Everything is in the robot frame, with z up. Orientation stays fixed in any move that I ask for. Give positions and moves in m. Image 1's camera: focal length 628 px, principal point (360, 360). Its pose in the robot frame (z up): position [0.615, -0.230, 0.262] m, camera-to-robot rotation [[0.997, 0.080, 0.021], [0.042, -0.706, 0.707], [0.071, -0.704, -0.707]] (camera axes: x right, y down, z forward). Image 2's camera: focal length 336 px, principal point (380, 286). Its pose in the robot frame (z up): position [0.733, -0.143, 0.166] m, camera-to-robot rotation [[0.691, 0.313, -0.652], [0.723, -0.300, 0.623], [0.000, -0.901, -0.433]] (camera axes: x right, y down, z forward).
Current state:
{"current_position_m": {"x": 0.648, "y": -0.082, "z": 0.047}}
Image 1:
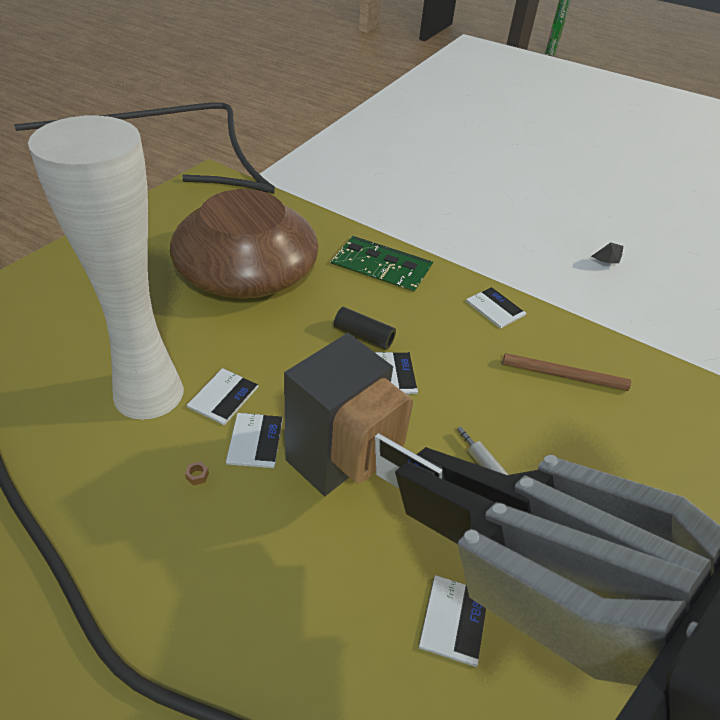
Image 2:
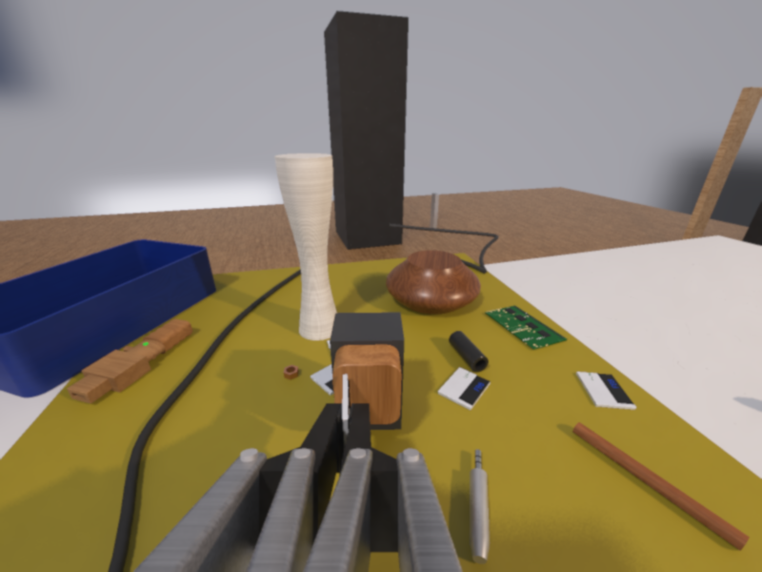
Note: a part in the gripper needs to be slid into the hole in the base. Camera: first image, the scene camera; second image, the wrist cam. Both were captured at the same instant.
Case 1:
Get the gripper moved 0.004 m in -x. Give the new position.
{"x": 0.644, "y": -0.082, "z": 0.047}
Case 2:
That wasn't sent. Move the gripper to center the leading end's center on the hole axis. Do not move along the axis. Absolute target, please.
{"x": 0.648, "y": -0.082, "z": 0.041}
